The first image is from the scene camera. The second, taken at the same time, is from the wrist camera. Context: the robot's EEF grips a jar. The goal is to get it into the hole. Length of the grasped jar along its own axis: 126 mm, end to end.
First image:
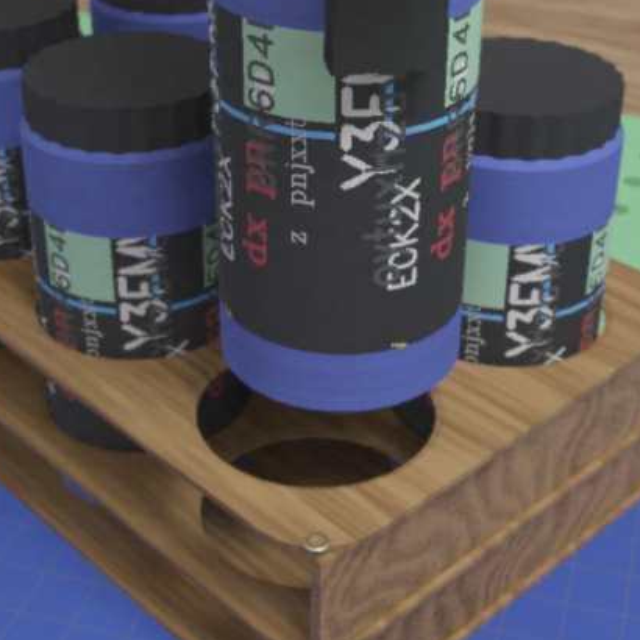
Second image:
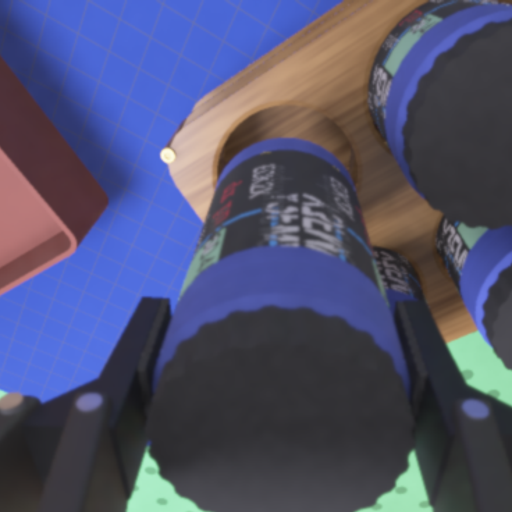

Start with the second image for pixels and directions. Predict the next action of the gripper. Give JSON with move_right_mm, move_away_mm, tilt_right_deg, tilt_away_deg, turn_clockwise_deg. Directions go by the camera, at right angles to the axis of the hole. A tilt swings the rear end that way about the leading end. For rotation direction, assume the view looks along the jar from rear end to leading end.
{"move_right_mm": 0.7, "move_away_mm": -5.8, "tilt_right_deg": 0, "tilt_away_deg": 0, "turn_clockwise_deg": 0}
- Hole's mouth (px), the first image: (316, 406)
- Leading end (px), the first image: (340, 346)
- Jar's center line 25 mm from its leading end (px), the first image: (341, 257)
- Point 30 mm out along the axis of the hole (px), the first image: (316, 304)
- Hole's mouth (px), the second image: (286, 179)
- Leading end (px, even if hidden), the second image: (284, 209)
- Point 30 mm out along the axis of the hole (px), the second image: (286, 207)
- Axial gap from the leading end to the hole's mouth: 17.8 mm
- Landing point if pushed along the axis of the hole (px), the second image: (285, 193)
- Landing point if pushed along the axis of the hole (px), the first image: (339, 405)
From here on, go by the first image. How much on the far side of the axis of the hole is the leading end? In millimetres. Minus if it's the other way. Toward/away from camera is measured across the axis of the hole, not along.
0.7
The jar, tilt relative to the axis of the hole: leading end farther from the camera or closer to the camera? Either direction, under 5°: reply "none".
none
